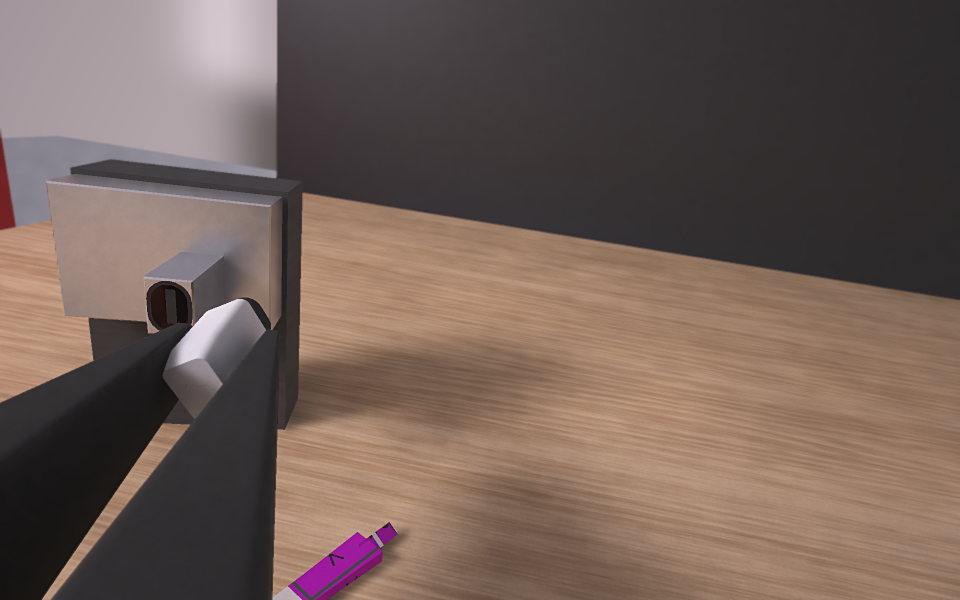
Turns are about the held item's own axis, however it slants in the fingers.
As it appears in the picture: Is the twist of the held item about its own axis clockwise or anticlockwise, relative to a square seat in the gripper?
anticlockwise

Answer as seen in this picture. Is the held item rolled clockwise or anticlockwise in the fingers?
anticlockwise

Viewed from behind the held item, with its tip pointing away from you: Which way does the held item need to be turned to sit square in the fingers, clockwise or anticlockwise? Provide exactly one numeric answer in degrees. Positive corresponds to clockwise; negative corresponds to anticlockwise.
+29

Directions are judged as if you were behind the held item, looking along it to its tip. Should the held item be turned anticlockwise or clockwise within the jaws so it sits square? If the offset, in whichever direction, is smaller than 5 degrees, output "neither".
clockwise
